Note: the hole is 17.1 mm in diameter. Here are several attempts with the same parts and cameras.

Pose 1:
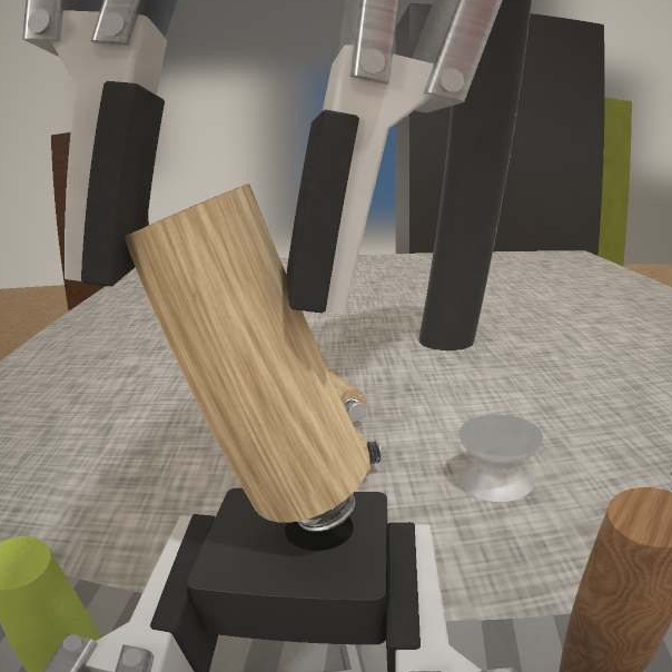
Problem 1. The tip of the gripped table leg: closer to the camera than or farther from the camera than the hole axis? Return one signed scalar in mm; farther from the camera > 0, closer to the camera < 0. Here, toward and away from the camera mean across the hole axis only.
2.5

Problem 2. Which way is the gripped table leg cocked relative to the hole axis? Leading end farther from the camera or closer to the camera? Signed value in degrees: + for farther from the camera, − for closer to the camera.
0.7

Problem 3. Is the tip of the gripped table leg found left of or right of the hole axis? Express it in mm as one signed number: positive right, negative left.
2.4

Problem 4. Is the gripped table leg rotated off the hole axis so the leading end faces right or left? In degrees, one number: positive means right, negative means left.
18.4
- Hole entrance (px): x=319, y=528
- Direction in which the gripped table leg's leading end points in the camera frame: [0.31, 0.89, 0.32]

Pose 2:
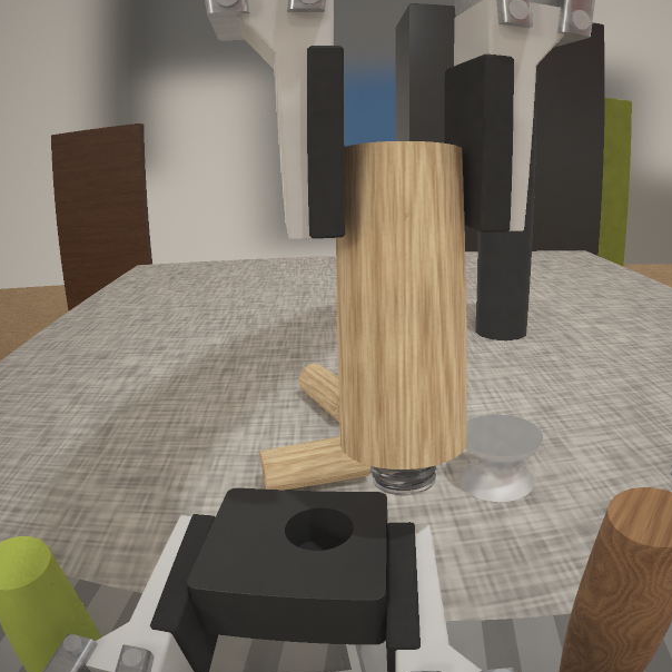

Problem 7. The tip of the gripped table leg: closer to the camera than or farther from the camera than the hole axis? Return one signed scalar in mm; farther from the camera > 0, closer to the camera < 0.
4.9

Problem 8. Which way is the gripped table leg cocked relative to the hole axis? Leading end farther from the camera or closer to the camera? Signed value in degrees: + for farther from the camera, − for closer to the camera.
-6.4

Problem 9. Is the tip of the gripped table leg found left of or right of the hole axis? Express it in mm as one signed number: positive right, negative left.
21.6

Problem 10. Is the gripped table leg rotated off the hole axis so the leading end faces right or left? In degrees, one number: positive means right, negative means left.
0.0
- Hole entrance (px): x=319, y=528
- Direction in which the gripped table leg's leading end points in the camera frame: [0.02, 0.99, 0.16]

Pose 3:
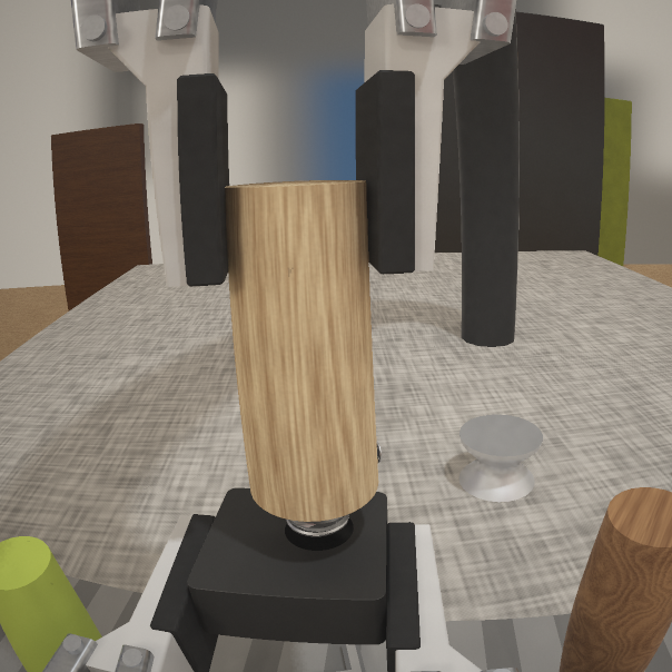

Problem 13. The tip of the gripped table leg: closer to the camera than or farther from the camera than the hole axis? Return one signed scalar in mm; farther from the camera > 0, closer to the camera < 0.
0.0

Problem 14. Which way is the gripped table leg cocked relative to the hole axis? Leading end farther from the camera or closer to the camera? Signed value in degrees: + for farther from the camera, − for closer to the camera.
0.0

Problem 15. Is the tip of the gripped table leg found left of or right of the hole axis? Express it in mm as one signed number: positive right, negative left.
0.0

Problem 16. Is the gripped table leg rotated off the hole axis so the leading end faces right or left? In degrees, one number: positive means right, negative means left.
0.0
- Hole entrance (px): x=319, y=528
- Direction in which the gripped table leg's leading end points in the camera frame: [0.00, 0.96, 0.26]

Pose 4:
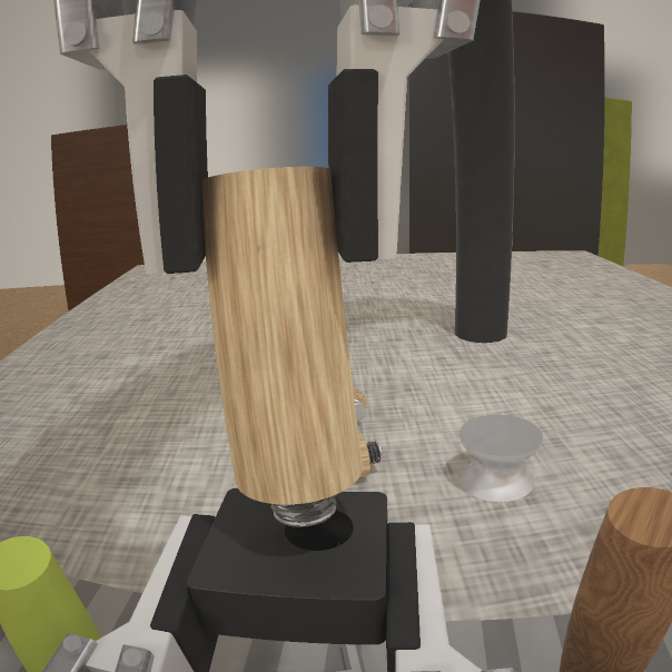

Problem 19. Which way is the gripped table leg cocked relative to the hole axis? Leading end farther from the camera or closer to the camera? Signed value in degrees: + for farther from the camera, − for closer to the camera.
-6.3

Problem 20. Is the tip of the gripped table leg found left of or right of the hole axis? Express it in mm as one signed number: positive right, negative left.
-2.9

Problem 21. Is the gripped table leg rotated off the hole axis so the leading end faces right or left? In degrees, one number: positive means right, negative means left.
2.4
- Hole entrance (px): x=319, y=528
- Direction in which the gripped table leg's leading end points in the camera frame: [0.07, 0.98, 0.17]

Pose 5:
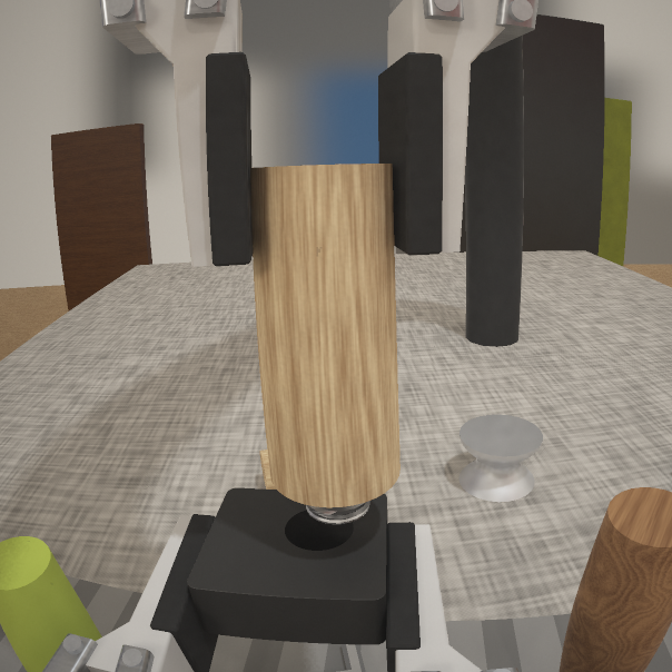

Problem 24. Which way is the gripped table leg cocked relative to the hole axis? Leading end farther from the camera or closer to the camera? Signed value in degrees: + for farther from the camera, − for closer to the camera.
0.0

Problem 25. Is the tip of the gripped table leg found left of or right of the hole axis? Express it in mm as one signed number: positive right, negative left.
5.1

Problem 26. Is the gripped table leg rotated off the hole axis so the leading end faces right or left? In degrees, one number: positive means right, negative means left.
0.0
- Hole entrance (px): x=319, y=528
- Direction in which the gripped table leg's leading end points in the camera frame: [0.00, 0.96, 0.26]

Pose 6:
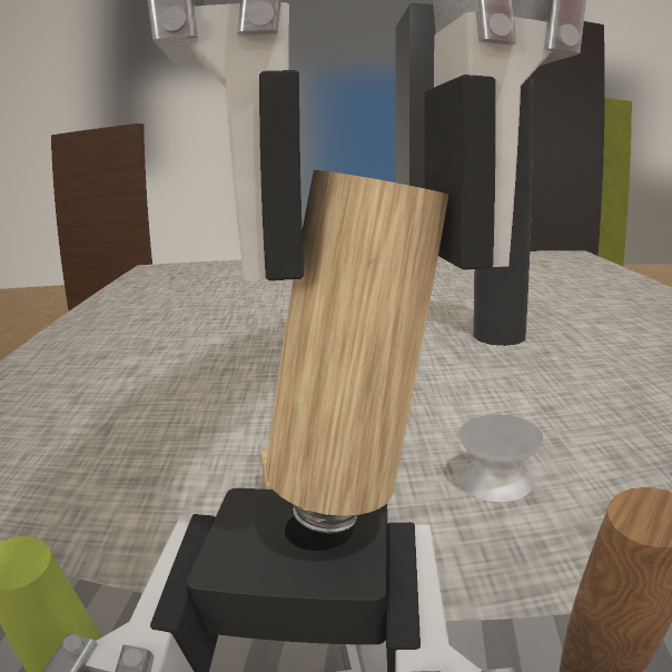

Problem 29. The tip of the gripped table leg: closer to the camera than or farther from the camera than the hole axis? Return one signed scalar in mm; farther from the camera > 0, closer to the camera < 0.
-0.7

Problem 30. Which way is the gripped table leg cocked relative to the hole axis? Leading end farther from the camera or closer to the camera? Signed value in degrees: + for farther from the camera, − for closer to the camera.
-1.7

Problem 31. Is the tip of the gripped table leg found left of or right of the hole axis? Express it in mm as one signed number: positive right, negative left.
1.7

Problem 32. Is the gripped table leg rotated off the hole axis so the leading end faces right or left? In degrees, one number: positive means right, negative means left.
-11.4
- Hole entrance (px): x=319, y=528
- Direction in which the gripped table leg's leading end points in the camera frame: [-0.19, 0.96, 0.20]

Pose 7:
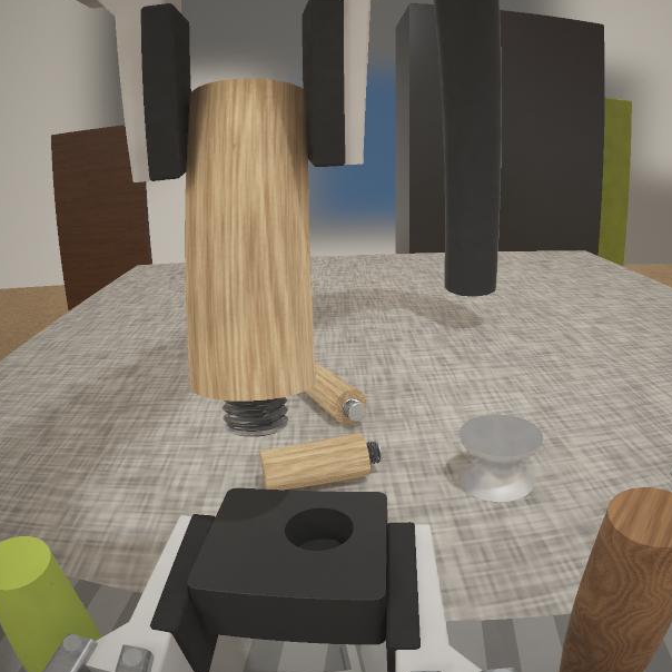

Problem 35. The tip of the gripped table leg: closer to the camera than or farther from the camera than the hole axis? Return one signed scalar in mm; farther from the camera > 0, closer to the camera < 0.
10.8

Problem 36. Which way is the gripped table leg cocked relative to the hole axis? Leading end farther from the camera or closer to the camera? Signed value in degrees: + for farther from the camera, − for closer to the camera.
-8.6

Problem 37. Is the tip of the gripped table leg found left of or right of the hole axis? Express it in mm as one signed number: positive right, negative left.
-12.2

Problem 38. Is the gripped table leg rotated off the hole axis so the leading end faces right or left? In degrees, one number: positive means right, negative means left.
-2.0
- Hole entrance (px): x=319, y=528
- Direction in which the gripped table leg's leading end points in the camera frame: [0.01, 0.99, 0.11]

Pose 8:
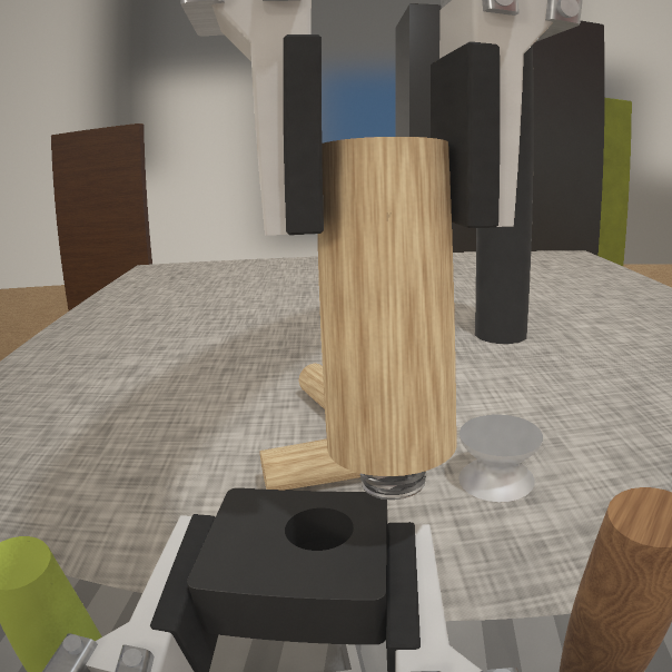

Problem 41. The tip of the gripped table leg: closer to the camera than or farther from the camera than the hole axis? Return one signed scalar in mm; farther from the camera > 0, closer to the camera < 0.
2.4

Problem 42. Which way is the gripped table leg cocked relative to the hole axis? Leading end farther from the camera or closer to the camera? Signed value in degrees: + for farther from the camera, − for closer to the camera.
-4.0

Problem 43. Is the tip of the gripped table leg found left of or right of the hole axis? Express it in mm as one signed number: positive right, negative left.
18.8

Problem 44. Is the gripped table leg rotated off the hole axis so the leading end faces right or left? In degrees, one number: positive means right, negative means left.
0.9
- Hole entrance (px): x=319, y=528
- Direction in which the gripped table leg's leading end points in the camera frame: [0.03, 0.98, 0.20]
